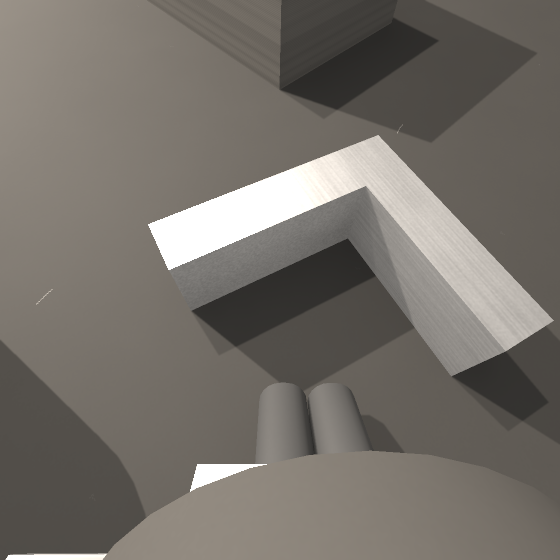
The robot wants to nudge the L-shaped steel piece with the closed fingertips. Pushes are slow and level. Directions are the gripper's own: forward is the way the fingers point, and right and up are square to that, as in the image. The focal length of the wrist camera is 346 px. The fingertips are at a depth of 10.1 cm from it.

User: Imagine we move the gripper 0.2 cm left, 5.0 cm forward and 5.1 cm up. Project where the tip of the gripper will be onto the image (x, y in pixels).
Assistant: (293, 205)

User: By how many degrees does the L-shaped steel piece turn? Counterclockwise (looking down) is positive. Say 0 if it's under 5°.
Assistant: -29

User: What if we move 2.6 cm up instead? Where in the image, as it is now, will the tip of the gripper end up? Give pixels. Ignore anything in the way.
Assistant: (309, 314)
